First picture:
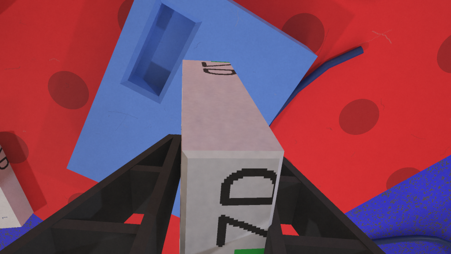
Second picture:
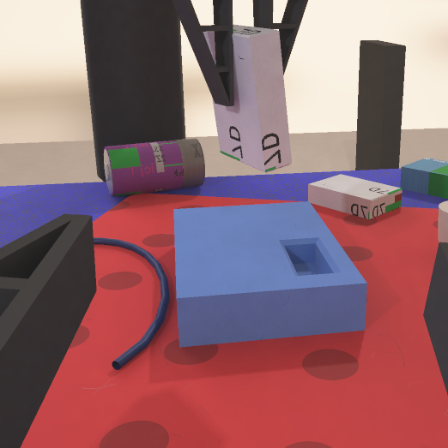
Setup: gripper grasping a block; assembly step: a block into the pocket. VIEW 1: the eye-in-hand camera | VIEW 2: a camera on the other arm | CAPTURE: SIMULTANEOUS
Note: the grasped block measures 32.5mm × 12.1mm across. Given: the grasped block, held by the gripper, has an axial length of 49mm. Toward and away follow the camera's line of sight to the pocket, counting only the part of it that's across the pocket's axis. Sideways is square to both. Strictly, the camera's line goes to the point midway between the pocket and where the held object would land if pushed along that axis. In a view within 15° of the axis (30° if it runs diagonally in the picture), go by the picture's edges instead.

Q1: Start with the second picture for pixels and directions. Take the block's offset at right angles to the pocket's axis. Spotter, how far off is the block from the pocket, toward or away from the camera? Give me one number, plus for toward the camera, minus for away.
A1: +7 mm
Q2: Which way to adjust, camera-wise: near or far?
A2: Far.
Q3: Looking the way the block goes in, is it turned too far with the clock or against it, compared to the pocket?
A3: Against it
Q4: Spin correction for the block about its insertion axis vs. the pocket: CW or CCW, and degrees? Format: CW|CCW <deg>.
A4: CW 25
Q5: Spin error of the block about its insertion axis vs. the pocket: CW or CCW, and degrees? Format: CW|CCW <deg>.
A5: CCW 25
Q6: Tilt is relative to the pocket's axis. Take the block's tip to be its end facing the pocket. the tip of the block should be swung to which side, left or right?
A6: left
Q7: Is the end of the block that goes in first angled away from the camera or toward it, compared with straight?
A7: away
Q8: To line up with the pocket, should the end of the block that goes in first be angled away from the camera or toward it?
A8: toward
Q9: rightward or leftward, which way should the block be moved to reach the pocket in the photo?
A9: rightward
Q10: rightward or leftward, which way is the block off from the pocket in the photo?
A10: leftward
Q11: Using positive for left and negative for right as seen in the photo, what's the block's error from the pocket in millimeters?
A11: +21 mm
